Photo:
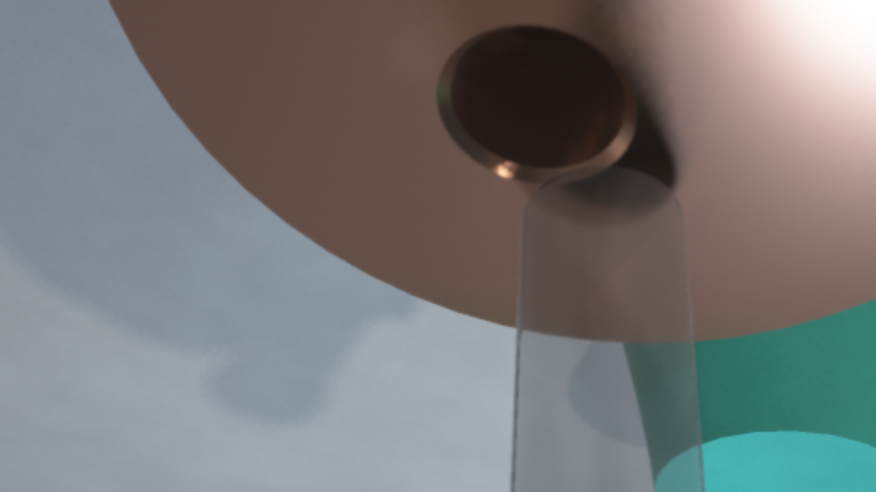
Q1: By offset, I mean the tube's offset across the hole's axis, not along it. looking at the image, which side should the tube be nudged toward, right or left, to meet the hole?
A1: left

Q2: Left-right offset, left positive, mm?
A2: -10.1 mm

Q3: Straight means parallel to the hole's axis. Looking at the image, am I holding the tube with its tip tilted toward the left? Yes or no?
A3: Yes

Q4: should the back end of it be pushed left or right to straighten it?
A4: left

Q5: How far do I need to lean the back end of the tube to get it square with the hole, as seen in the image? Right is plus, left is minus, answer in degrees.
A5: -6°

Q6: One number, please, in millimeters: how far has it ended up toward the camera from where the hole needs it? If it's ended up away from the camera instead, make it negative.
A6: -11.5 mm

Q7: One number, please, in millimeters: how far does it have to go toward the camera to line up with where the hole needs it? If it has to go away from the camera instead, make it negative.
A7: +11.5 mm

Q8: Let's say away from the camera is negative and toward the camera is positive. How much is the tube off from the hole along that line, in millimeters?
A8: -11.5 mm
